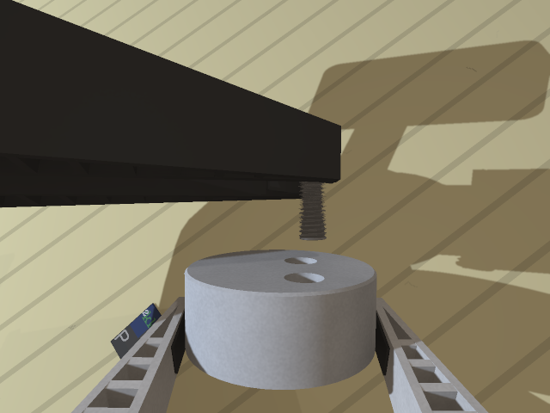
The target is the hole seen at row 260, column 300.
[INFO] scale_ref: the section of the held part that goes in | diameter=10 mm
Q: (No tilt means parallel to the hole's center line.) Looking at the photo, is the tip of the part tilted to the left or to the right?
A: To the right.

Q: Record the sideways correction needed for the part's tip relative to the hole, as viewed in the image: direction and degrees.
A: Left, 2°

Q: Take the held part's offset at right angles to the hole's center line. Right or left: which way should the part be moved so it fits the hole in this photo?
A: left

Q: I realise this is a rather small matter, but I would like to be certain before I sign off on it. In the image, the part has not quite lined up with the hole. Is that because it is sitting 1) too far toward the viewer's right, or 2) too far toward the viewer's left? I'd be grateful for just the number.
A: 1

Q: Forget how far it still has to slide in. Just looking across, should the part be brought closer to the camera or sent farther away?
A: closer

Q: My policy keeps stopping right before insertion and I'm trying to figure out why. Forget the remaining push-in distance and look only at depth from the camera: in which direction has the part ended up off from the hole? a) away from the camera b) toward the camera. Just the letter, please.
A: a

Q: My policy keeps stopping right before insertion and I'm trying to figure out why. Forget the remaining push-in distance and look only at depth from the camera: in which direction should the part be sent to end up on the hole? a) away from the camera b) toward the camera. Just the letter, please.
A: b
